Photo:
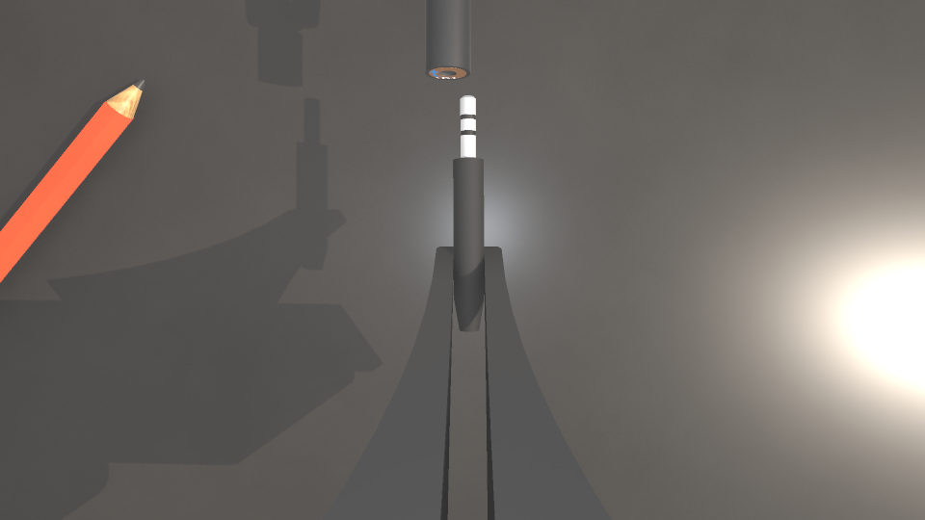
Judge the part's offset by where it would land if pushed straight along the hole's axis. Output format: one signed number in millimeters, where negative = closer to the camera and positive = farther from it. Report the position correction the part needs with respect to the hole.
-5.4

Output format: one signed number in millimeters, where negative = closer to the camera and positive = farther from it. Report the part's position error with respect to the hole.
5.4

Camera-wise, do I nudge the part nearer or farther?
nearer

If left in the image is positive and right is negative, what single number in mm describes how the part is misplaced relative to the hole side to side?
-4.5 mm
